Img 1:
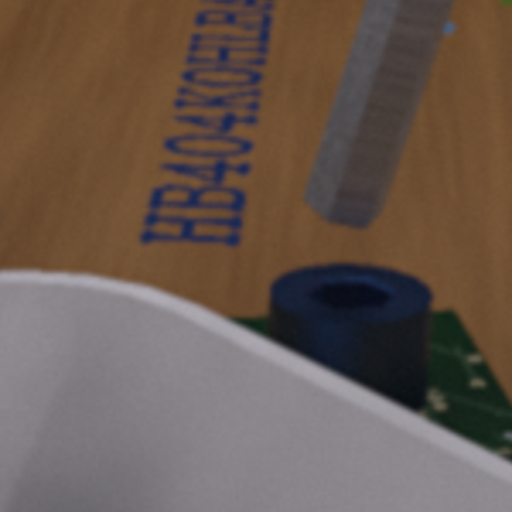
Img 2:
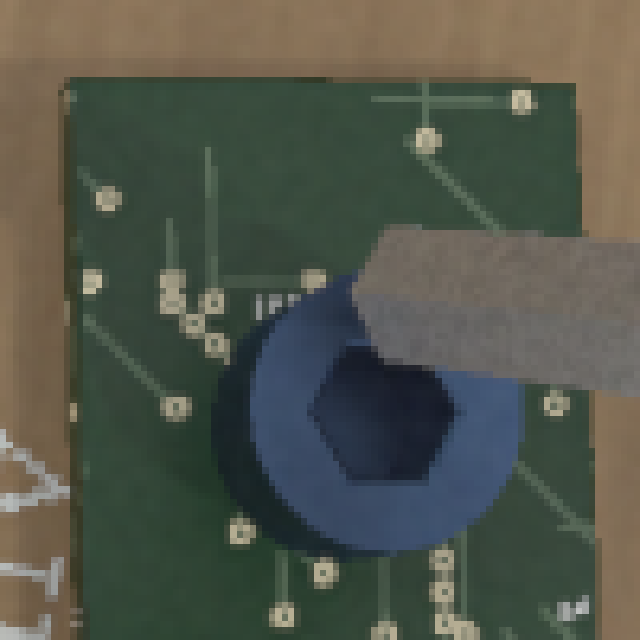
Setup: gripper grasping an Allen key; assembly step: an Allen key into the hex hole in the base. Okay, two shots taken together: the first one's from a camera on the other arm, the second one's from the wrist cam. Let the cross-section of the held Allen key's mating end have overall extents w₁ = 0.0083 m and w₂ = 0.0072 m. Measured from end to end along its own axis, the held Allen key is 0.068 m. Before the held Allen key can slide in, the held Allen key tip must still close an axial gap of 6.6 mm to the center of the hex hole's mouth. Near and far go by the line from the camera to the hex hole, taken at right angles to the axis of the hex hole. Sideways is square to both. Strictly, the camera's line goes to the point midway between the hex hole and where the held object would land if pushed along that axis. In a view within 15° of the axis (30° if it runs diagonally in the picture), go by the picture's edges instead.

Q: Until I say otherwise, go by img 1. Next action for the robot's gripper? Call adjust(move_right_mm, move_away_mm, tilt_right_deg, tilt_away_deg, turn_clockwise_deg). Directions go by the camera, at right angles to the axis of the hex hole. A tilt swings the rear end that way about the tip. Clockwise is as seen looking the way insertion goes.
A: adjust(1.3, -5.6, -14, 8, -1)
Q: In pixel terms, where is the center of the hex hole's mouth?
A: (350, 292)
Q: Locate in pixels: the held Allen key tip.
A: (341, 210)
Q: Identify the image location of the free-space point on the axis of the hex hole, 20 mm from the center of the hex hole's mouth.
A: (358, 97)
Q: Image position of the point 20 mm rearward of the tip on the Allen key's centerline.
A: (400, 32)
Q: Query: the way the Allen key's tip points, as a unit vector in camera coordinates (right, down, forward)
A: [-0.25, 0.83, 0.49]
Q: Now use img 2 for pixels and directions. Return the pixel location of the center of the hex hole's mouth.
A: (388, 410)
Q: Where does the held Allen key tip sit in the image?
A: (413, 294)
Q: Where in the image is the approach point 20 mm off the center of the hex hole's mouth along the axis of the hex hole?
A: (492, 371)
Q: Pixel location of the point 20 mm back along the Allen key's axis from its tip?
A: (606, 313)
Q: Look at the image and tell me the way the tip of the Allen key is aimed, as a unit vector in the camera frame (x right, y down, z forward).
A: [-0.29, -0.09, 0.95]
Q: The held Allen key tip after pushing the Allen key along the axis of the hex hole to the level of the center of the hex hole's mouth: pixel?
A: (382, 309)
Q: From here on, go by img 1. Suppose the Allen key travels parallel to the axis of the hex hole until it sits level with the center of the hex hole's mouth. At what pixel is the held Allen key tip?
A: (338, 271)
